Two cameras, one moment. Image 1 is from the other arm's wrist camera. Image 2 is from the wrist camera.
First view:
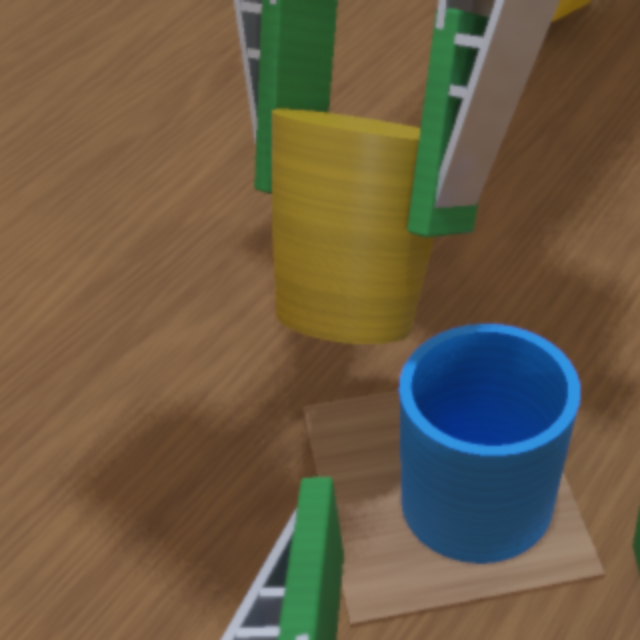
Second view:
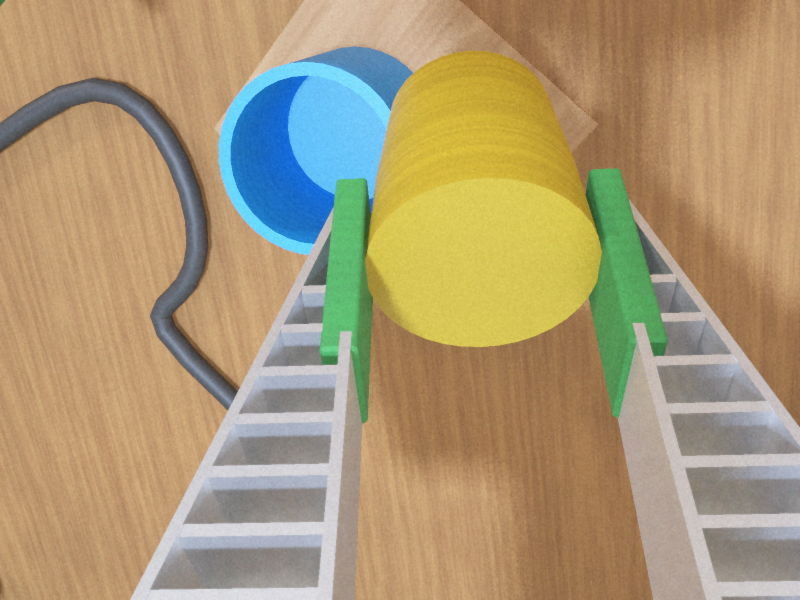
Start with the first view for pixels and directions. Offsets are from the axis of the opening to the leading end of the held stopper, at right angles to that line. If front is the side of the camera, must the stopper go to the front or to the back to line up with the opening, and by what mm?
To the front, 12.0 mm.
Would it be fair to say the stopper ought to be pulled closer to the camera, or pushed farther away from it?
pulled
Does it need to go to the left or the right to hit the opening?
right
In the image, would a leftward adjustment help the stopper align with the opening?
No
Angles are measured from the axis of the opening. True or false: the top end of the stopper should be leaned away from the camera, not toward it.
False
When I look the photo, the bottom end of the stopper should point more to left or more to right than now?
right
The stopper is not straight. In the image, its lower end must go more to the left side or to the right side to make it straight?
right
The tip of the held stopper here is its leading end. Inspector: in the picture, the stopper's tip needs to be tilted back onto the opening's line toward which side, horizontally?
Right
